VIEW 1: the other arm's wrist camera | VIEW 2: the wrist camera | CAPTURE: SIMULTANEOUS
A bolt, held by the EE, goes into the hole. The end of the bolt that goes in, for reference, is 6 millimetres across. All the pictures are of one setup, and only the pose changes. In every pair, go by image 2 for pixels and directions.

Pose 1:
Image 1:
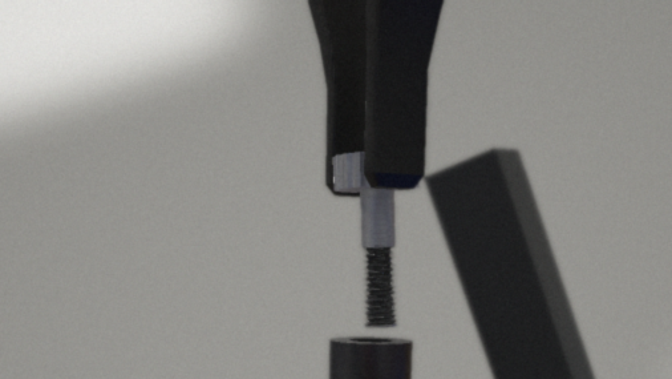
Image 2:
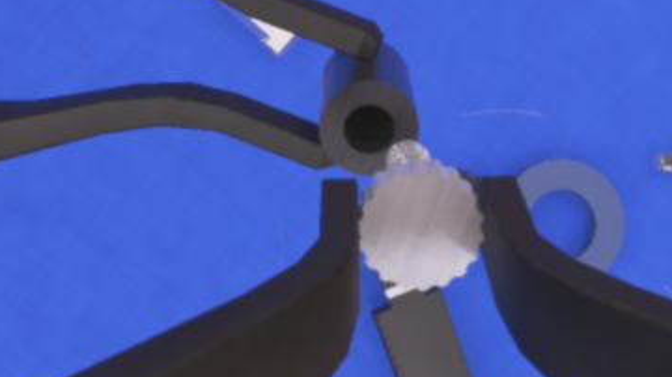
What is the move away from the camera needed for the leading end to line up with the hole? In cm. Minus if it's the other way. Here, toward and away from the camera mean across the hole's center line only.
-0.4

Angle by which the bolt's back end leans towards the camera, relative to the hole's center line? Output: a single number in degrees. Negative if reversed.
3.4

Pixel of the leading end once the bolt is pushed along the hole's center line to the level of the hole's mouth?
(406, 155)

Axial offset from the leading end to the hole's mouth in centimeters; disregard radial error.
0.2 cm

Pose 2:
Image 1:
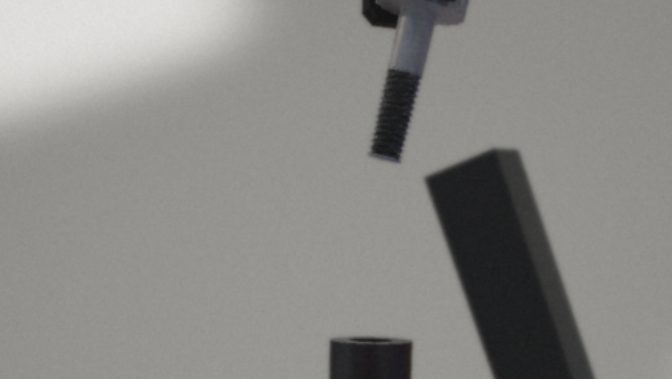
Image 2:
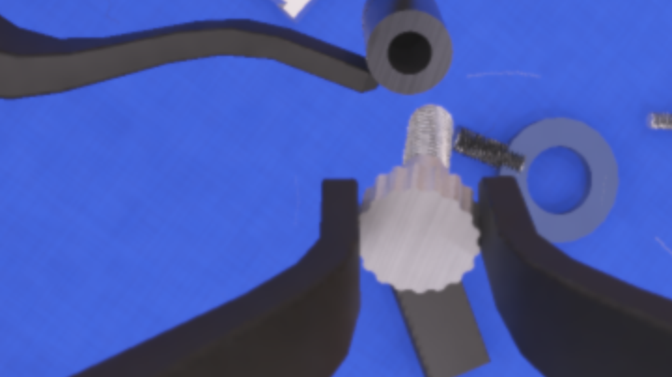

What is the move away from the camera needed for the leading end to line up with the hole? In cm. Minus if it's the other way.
-0.2

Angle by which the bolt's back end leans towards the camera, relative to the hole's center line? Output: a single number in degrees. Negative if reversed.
-7.6

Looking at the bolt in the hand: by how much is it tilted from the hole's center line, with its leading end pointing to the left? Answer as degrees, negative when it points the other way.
-10.3

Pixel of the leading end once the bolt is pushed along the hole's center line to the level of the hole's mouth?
(415, 64)

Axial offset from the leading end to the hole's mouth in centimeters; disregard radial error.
2.9 cm
